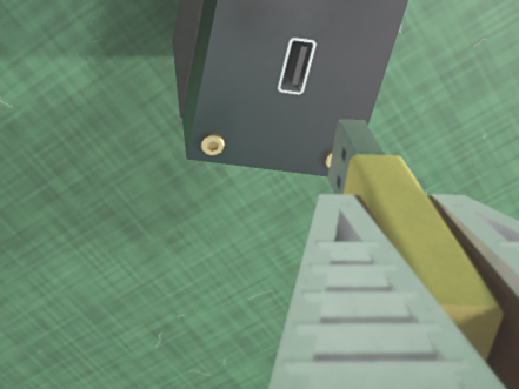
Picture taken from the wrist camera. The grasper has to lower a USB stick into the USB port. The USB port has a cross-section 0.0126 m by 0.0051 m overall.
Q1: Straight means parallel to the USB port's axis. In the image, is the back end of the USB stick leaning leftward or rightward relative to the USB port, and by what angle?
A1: Leftward, 2°

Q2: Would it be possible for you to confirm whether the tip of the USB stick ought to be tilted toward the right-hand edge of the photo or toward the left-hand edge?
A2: It ought to be tilted toward the left-hand edge.

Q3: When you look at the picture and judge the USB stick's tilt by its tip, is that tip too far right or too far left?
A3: The tip is too far right.

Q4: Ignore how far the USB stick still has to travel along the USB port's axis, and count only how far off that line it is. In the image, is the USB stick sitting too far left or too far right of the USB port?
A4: Left

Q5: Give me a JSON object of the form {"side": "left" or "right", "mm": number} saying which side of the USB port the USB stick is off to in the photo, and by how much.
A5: {"side": "left", "mm": 0.8}

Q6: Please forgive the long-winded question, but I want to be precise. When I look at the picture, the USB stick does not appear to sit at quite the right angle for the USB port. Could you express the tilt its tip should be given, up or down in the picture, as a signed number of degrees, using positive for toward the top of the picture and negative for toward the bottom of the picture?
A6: -2°

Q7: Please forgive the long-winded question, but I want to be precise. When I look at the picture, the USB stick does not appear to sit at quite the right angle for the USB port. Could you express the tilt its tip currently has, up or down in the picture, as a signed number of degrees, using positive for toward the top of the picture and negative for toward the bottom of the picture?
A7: +2°

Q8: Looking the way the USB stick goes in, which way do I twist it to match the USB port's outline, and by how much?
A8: Clockwise, 7°

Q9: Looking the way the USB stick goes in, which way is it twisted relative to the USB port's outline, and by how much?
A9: Counterclockwise, 7°
